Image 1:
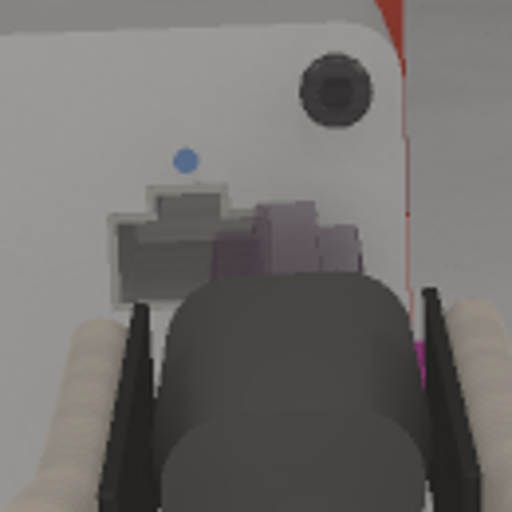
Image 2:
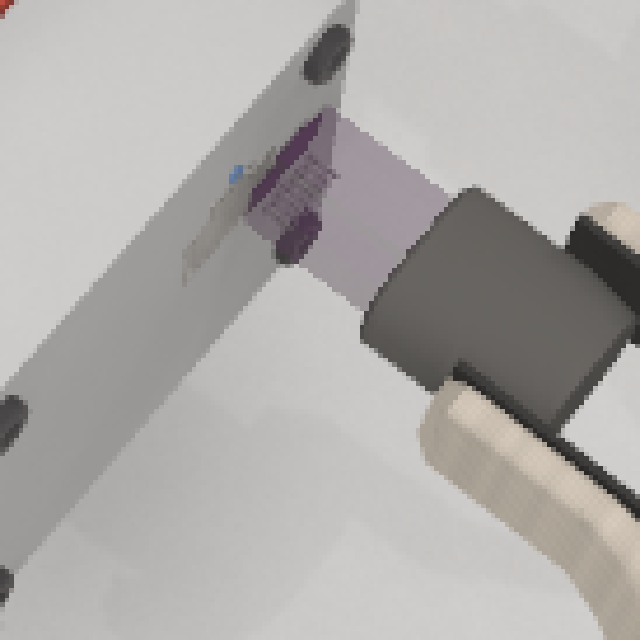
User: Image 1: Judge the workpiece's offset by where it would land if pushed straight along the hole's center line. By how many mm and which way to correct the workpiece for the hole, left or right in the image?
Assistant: 7.9 mm left
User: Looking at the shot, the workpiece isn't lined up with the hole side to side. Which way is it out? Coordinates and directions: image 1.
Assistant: Right
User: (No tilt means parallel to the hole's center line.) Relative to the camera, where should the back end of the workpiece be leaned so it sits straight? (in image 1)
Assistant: Toward the camera
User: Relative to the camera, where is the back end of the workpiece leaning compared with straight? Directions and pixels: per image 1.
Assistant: Away from the camera
